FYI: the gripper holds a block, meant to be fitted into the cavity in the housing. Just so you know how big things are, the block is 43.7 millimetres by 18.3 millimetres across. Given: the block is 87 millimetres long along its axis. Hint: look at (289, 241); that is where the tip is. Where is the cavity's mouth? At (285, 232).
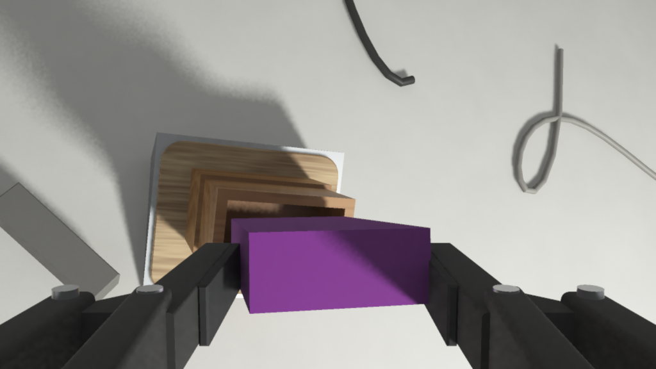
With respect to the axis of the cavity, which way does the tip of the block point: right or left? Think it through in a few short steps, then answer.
Tip at (289, 241)
50 mm back along its center line: (313, 254)
If it were straight, that would be at (335, 275)
The difference has a component of 21.1 px left
At about 3.16 px/mm, that's 21.1 / 3.16 = 6.7 mm
Its back end leans asin(6.7 / 50) = 8° that way, so its tip points right
Answer: Right

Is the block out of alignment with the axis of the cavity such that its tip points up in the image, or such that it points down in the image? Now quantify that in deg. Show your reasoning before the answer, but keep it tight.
Tip at (289, 241)
50 mm back along its center line: (313, 254)
If it were straight, that would be at (335, 275)
The difference has a component of 22.7 px up in the image
At about 3.26 px/mm, that's 22.7 / 3.26 = 7.0 mm
Its back end leans asin(7.0 / 50) = 8° that way, so its tip points down in the image
Answer: Down, 8°

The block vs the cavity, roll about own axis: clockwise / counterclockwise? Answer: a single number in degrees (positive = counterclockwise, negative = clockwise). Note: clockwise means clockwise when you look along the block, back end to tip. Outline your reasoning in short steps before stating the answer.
Across its tip, its midline runs from (288, 217) to (289, 265)
Matched to the cavity, that would run from (291, 217) to (287, 265)
So it's rolled about 6° counterclockwise
Answer: 6

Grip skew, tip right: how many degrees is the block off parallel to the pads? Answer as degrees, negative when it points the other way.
-12

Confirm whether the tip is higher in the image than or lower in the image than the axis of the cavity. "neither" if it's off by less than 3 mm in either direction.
neither

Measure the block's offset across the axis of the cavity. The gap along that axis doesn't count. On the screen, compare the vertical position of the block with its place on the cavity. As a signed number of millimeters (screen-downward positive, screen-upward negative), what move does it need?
-2.1 mm
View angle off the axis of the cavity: 20°
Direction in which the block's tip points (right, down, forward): [-0.21, 0.02, 0.98]
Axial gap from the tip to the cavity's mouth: 6.1 mm
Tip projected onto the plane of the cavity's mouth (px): (284, 238)
